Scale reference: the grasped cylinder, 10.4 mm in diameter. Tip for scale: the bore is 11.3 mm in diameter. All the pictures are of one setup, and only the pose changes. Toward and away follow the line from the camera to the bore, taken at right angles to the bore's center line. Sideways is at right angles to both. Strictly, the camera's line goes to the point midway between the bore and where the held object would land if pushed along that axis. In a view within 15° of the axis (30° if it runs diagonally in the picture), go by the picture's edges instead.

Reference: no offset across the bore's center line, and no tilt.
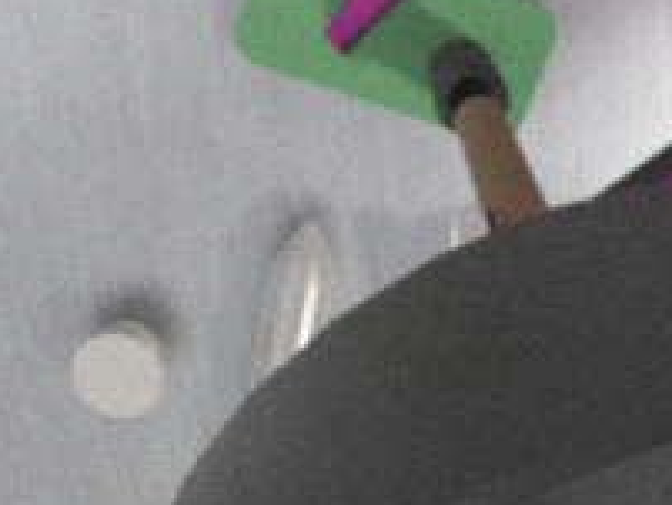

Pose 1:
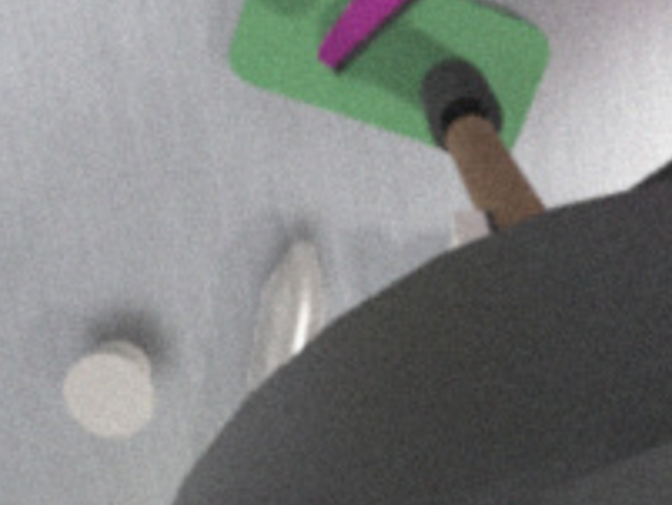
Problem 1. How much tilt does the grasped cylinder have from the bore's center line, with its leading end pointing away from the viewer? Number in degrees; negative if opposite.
+2
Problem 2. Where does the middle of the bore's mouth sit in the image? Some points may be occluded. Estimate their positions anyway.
(465, 121)
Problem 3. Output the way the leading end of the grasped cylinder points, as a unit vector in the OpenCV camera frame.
[-0.02, -0.33, 0.95]
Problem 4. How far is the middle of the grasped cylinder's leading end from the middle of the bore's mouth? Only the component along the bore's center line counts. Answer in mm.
Unclear at this size: probably 0 to 20 mm. A closer look would help.
